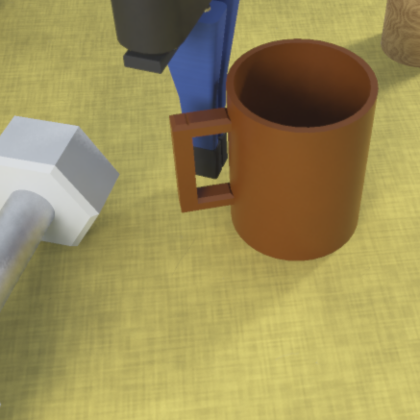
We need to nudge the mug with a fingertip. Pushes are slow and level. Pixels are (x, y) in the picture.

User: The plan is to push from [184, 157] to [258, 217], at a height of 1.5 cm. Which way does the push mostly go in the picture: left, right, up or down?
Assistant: right

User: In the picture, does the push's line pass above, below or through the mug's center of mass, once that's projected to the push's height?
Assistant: Below it

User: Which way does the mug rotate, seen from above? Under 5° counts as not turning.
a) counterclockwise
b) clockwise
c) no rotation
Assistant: a
